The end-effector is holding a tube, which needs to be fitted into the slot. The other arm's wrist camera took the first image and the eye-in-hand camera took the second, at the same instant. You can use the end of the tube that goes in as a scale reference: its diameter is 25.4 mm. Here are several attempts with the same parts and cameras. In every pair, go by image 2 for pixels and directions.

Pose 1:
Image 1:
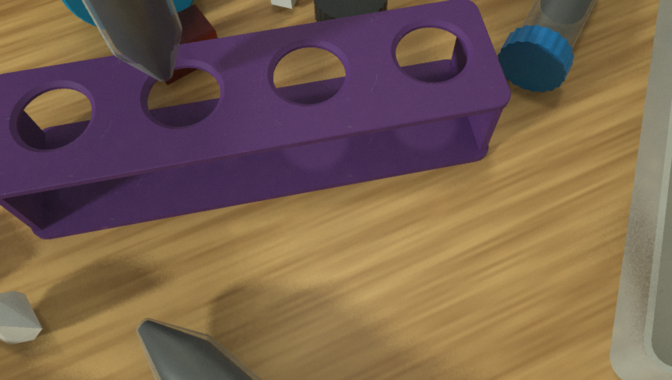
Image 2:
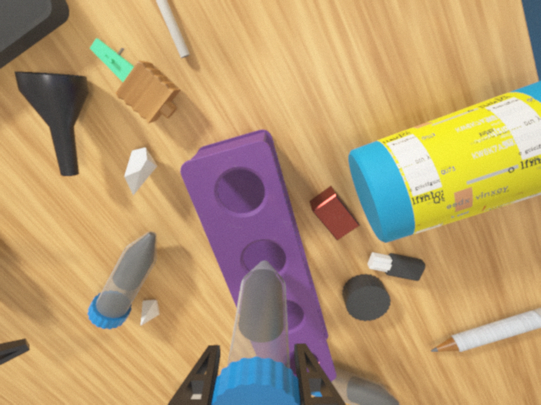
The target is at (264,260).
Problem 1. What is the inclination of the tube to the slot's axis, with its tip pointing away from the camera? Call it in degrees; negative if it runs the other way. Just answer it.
0
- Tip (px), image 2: (264,264)
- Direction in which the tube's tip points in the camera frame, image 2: [0.02, -0.38, 0.93]

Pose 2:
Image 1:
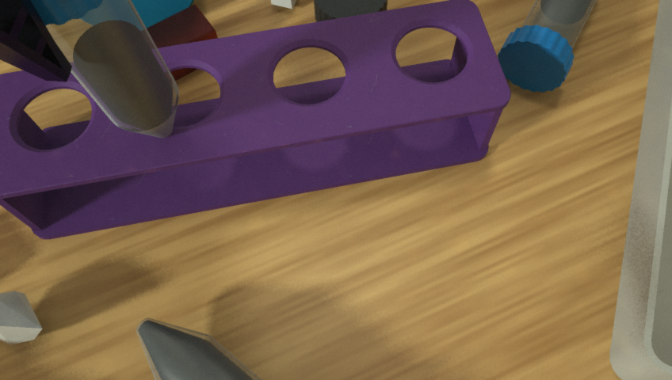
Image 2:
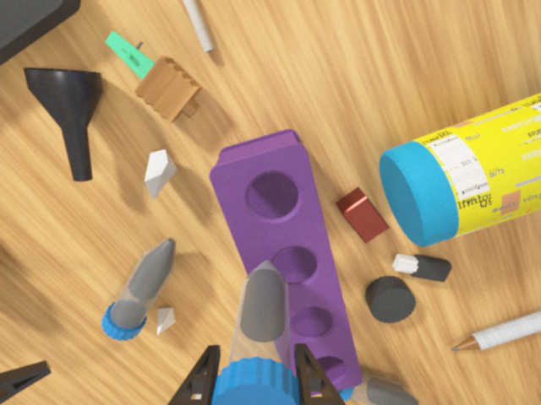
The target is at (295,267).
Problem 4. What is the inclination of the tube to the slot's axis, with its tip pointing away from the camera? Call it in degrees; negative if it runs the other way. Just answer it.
1
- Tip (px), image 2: (267,264)
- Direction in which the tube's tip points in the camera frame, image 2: [0.03, -0.38, 0.92]

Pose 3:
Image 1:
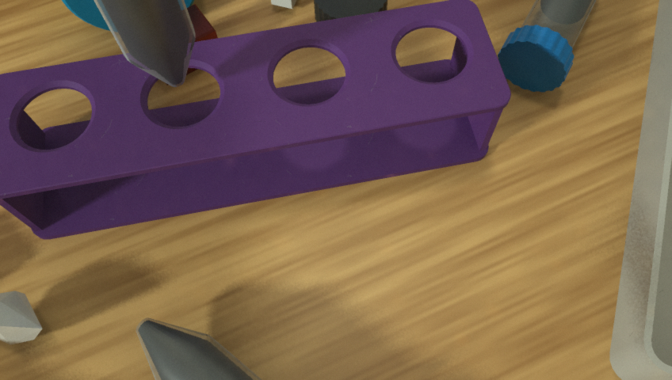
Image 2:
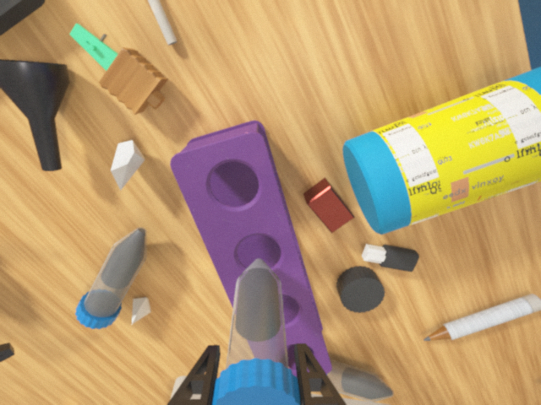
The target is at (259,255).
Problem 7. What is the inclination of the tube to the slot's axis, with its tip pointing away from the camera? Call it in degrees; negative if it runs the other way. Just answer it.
0
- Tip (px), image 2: (259,262)
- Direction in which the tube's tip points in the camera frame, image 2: [-0.02, -0.40, 0.92]

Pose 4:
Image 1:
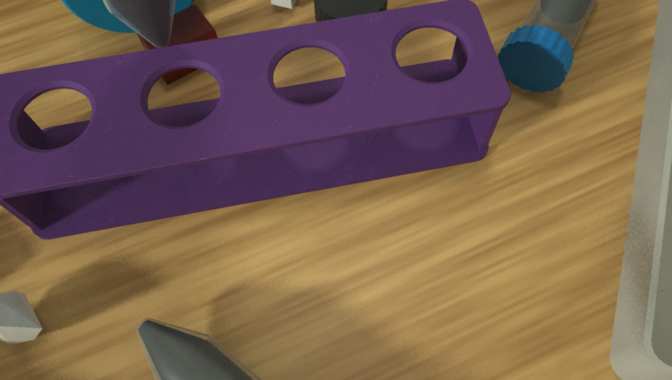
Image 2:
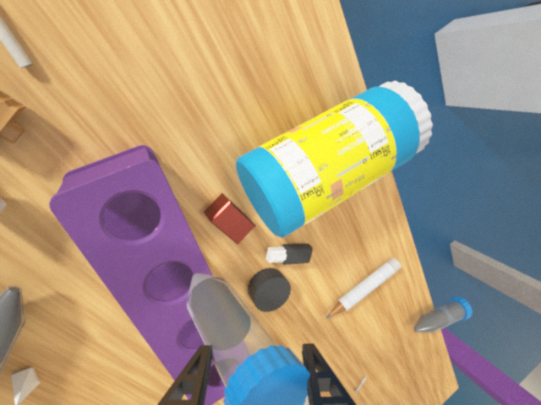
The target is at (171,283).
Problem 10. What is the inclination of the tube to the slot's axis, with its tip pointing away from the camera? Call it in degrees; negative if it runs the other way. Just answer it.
2
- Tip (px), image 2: (197,277)
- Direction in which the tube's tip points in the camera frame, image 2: [-0.50, -0.28, 0.82]

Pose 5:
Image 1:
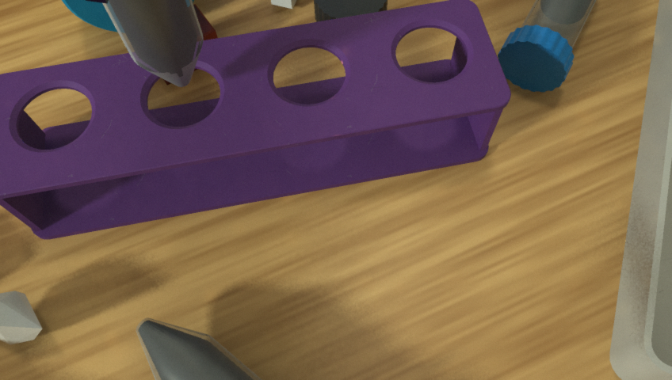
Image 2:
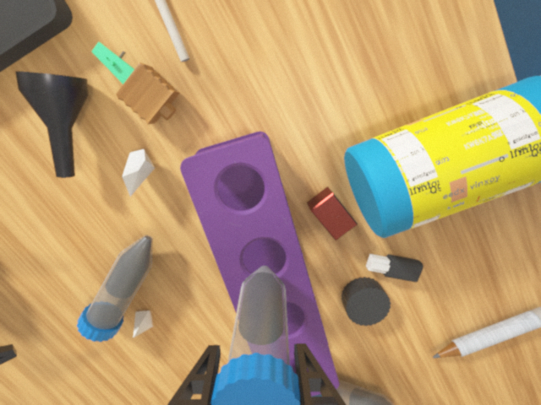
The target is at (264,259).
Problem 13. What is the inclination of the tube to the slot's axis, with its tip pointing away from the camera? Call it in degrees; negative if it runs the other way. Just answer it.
-2
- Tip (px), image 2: (264,269)
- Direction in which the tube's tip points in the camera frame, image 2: [0.01, -0.33, 0.95]
